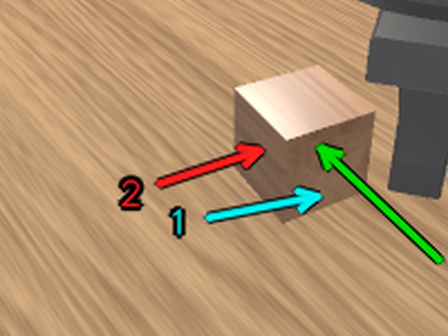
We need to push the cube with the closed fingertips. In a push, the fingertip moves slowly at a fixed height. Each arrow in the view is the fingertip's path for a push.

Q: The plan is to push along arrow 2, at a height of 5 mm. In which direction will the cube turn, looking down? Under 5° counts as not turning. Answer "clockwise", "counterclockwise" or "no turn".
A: clockwise
